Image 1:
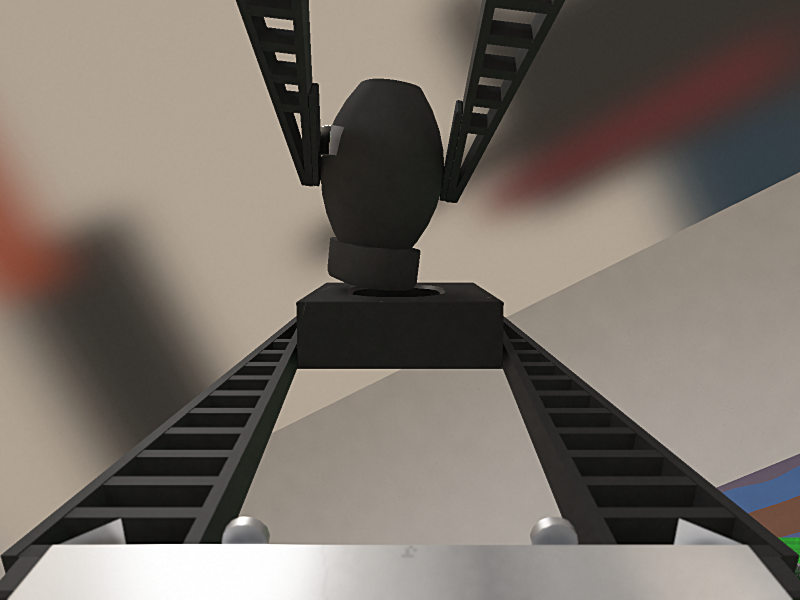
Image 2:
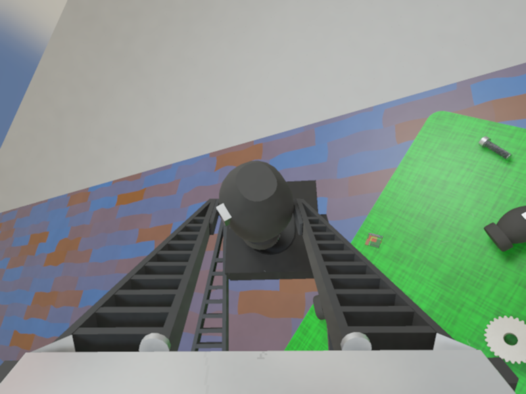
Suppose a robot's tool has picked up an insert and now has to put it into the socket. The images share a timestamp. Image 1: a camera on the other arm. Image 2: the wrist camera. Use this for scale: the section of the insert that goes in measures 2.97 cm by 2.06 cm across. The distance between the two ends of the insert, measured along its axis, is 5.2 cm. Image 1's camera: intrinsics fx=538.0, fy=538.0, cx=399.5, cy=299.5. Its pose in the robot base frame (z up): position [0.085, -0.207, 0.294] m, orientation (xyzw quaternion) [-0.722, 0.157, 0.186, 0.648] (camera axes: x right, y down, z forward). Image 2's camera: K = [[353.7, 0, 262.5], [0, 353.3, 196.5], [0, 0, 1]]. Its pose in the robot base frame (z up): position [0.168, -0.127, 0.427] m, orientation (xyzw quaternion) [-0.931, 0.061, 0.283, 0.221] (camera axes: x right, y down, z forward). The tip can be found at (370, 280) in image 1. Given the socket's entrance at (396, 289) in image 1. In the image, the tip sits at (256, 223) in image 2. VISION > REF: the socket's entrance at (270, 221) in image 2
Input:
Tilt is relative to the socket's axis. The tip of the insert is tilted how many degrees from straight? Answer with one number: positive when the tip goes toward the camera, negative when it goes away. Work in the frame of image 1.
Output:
-4°
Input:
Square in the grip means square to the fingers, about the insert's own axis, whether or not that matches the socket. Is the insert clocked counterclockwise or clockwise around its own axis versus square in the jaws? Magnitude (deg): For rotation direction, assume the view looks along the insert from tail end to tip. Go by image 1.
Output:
Counterclockwise, 31 deg
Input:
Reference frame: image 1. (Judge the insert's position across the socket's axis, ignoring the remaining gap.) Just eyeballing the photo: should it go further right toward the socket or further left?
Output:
It should go further right.
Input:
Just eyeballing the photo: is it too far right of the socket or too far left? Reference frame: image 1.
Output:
It's too far left.
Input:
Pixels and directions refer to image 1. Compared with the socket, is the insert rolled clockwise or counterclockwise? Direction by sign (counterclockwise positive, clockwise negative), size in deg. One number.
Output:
31
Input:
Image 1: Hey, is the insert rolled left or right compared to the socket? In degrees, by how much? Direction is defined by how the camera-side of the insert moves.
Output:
Right, 31 deg
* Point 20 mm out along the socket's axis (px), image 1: (396, 218)
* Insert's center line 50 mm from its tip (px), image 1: (390, 92)
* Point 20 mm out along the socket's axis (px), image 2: (267, 205)
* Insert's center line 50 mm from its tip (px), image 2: (256, 183)
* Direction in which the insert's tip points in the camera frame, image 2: [-0.02, 0.38, 0.93]
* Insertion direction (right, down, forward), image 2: [0.10, 0.44, 0.89]
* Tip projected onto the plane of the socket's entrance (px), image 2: (256, 225)
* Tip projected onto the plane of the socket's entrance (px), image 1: (370, 290)
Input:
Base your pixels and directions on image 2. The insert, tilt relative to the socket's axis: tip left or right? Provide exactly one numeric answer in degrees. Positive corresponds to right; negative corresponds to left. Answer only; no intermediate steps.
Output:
-5
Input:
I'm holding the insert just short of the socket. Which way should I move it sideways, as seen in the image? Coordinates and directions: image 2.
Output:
Right.
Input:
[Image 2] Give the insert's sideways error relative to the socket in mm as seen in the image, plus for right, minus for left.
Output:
-7 mm
